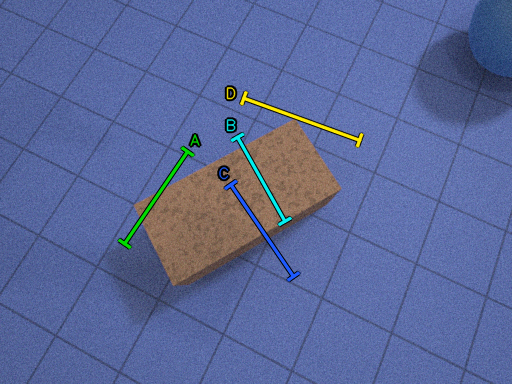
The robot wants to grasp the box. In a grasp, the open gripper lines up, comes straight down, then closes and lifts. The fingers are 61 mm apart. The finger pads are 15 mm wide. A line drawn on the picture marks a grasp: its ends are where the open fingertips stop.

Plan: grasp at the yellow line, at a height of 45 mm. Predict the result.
The fingers miss it, and close on air.
